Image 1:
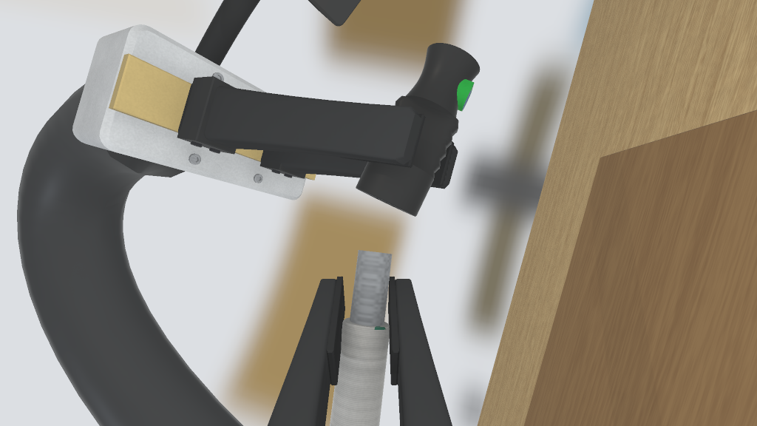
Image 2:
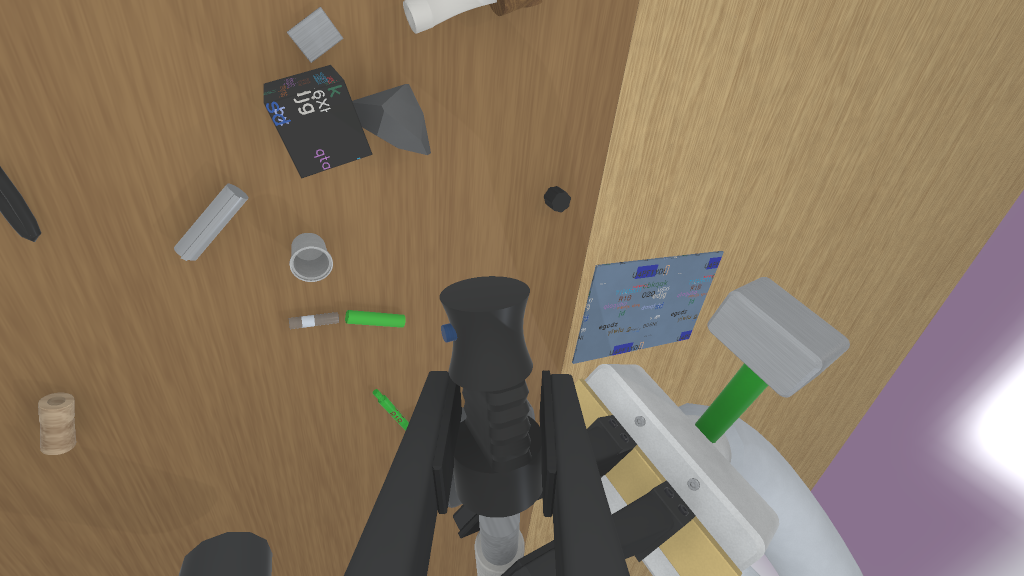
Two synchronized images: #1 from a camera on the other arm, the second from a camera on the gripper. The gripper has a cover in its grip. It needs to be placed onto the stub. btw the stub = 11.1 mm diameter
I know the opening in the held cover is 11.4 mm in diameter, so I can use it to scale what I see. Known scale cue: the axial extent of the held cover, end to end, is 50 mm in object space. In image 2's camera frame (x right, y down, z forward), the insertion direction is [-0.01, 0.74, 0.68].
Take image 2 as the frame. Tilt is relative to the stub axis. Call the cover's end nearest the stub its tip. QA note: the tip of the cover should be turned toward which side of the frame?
Left

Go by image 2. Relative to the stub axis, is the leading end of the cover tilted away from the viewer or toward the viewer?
Toward

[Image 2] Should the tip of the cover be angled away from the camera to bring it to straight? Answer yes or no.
yes

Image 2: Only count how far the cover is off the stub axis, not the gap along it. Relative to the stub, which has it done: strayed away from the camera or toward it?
away

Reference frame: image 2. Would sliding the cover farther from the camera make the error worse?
Yes

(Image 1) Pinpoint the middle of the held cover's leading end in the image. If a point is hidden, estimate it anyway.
(385, 202)

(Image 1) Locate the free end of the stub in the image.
(375, 252)

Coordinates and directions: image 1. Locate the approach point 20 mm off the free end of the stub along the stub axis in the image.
(382, 191)

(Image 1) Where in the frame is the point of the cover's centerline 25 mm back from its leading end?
(418, 132)

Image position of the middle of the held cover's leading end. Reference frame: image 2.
(500, 480)

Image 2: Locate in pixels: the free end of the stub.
(499, 515)

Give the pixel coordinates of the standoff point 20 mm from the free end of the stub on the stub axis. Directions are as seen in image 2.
(499, 481)

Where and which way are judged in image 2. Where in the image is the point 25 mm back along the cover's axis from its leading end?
(493, 396)

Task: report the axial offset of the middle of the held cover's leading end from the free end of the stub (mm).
16.4

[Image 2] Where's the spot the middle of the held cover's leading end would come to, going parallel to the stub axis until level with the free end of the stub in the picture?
(500, 508)

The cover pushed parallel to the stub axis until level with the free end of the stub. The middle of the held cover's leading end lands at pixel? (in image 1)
(379, 252)

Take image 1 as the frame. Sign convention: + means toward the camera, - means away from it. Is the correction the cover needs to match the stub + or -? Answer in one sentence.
The correction is -.
